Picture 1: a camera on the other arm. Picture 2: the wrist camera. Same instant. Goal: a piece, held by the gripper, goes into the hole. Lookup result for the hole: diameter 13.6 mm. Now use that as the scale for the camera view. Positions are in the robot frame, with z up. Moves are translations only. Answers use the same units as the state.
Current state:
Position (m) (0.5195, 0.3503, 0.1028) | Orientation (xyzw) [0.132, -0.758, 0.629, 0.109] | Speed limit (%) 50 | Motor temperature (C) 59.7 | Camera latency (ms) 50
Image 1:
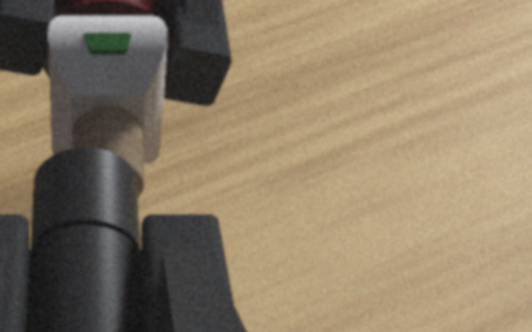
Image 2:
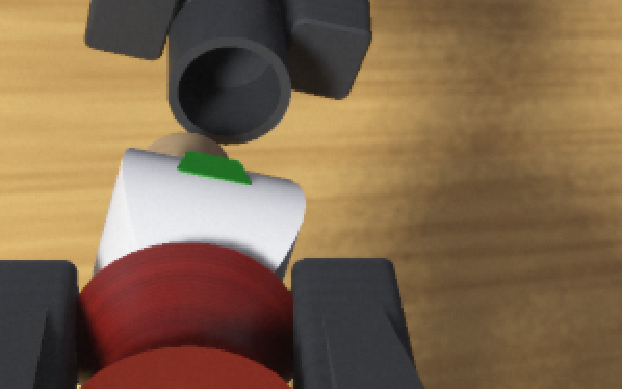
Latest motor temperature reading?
59.7 C
